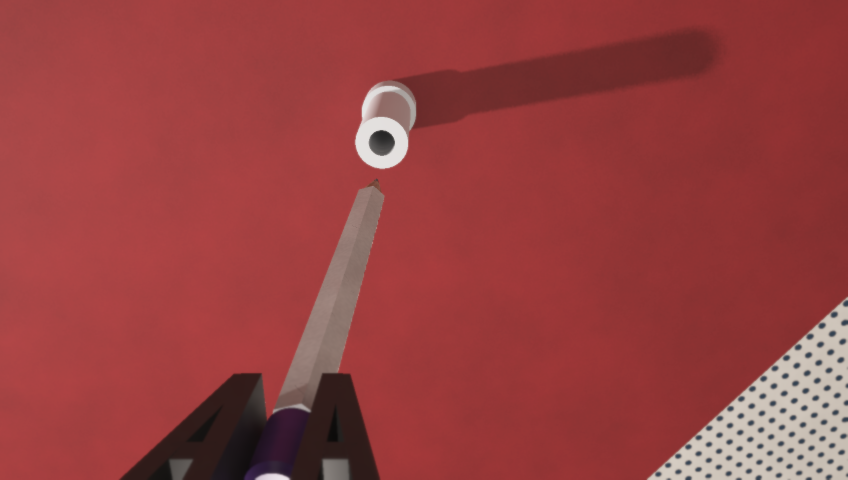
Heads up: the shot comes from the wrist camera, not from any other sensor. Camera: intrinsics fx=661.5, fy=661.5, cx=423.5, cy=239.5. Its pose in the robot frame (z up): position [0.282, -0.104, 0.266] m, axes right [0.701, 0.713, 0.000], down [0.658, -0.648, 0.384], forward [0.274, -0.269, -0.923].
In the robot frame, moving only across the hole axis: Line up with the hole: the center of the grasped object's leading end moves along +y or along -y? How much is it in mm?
2.2 mm +y

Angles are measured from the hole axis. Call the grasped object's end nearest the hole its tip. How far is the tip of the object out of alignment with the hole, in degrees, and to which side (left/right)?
1.8 degrees, right

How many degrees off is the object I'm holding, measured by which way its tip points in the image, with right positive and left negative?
1.8°

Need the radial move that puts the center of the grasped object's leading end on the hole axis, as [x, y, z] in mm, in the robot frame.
[-2.5, 2.2, 0.0]

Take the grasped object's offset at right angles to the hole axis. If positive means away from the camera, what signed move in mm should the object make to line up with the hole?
-3.2 mm

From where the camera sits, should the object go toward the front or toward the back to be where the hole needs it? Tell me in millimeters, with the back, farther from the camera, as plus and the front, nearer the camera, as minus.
-3.2 mm

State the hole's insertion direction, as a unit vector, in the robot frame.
[0.00, 0.00, -1.00]

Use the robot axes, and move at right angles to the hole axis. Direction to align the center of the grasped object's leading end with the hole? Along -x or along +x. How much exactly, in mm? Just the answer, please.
2.5 mm -x

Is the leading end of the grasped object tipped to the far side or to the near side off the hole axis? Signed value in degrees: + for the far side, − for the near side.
-0.9

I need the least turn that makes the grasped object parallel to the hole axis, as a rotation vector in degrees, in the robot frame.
[-2, 1, 0]
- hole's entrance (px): [381, 143]
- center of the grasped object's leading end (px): [376, 179]
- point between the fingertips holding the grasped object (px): [295, 410]
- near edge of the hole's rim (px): [384, 130]
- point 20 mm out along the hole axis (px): [377, 160]
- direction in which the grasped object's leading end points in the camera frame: [0.03, -0.39, 0.92]

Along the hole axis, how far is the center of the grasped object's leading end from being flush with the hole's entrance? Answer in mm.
Can't tell exactly when looking along the axis: probably 11 to 33 mm. A side view would settle it.
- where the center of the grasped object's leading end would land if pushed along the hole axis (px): [382, 153]
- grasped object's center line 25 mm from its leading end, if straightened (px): [369, 210]
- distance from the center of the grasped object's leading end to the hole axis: 3.3 mm
